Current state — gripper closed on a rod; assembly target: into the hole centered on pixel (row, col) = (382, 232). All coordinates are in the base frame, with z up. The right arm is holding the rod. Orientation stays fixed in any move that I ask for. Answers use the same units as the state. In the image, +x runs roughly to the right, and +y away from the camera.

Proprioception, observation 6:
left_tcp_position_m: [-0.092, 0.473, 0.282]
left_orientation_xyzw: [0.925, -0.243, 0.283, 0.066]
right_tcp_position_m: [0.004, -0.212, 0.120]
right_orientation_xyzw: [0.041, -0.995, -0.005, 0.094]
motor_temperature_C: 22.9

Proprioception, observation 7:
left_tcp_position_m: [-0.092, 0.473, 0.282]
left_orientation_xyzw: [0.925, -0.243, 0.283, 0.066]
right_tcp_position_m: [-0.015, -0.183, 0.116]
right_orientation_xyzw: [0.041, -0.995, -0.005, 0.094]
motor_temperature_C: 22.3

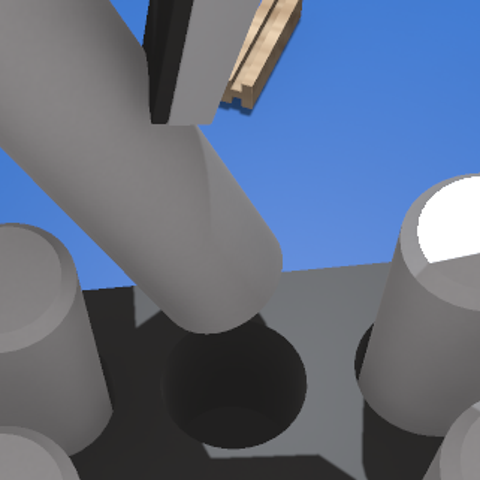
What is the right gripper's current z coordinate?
0.116
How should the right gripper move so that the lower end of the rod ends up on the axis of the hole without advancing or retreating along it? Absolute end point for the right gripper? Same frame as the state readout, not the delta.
[-0.014, -0.197, 0.116]
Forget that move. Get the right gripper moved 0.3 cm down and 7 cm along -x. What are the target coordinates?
[-0.085, -0.183, 0.113]
